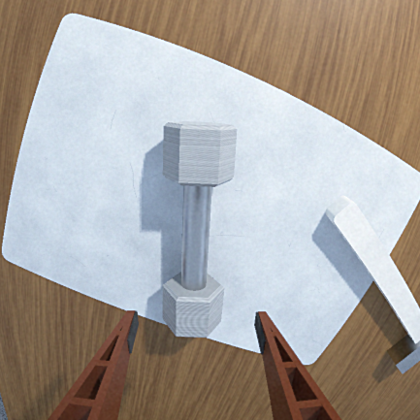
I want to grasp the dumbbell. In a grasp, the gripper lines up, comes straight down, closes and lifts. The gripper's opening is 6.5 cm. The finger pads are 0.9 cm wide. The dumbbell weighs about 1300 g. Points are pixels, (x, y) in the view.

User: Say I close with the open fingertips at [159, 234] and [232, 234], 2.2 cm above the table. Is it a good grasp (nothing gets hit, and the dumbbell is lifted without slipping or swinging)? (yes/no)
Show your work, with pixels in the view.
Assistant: Way in: clear.
The fingers overlap it by 1.6 cm from their tips.
Width at the pads: 2.4 cm
Once gripped, the pads press on it head-on.
Weight: about 1300 g
Center of mass: [195, 235], 0.1 cm horizontally from the middle of where it's gripped
The pads can hold that.
Answer: yes
